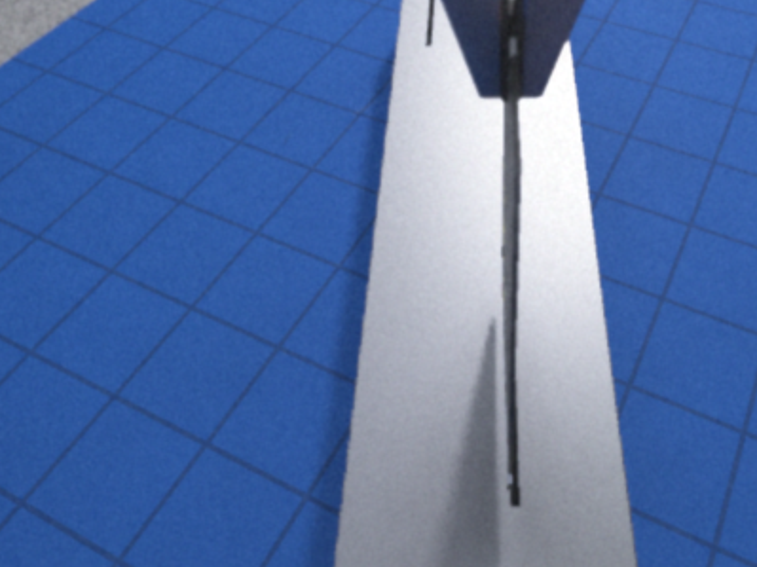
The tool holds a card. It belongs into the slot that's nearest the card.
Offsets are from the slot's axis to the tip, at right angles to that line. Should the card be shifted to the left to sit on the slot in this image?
No
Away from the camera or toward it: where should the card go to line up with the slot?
Away from it
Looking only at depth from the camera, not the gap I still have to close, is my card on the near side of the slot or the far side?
It's on the near side.
